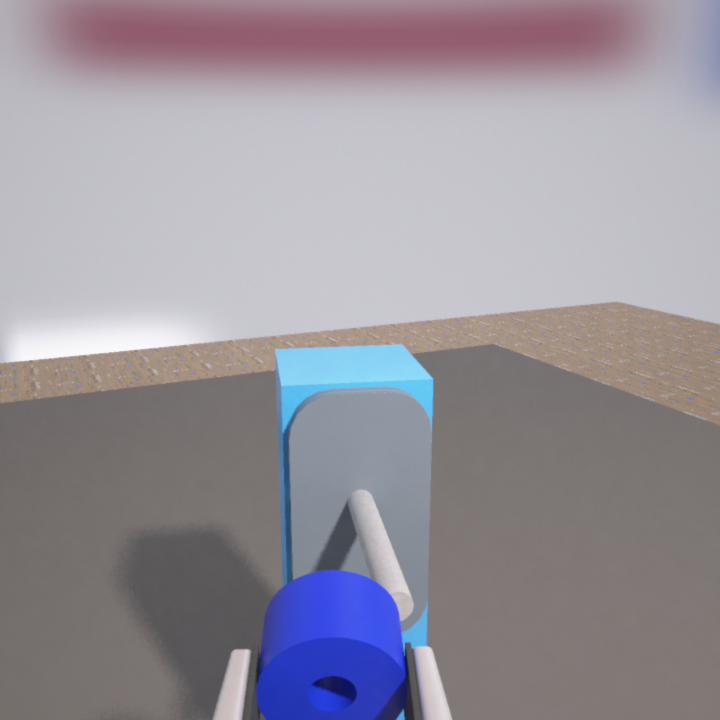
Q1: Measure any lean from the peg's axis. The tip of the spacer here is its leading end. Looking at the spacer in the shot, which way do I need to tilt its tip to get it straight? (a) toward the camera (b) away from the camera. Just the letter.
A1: b

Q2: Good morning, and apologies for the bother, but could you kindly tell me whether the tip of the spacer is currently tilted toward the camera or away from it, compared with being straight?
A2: Toward

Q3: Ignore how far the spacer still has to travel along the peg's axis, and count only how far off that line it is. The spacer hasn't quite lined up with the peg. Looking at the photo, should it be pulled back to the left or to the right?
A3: It should be pulled back to the right.

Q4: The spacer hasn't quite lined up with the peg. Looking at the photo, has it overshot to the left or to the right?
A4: It has overshot to the left.

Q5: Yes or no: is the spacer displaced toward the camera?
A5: Yes

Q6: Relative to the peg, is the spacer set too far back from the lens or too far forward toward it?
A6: Too far forward toward the lens, 6.8 mm.

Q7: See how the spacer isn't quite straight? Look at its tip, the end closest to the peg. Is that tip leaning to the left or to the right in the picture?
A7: Right
